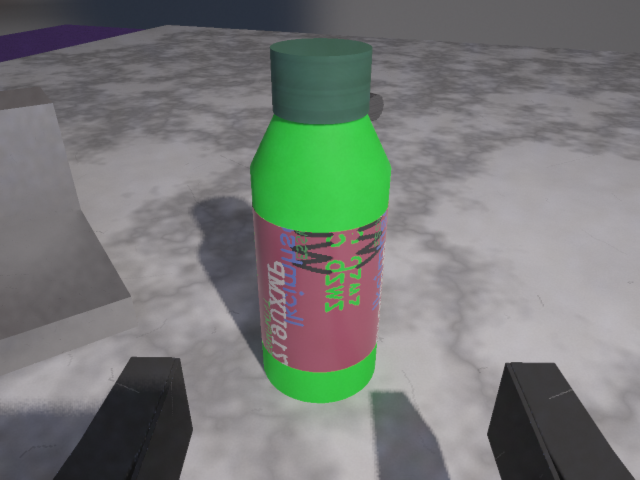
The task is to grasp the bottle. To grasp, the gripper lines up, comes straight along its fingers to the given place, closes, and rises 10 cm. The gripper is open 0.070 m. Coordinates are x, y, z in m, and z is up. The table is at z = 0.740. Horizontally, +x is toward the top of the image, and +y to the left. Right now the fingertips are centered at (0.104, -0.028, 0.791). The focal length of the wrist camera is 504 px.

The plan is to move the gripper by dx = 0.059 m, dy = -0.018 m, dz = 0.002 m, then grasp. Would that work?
No
